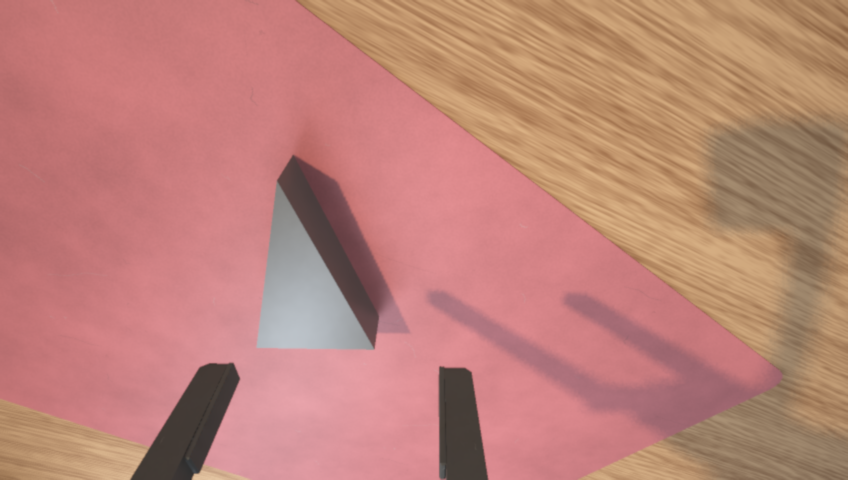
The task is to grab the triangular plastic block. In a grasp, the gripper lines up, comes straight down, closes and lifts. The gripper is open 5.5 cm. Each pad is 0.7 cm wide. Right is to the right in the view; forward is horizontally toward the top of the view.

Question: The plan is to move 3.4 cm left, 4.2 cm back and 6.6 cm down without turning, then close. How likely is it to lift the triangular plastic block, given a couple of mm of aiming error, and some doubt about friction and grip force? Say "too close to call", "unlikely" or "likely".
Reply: too close to call

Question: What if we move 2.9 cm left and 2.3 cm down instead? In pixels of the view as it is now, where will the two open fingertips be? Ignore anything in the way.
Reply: (174, 307) and (345, 310)

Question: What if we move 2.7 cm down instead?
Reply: (268, 300) and (438, 302)
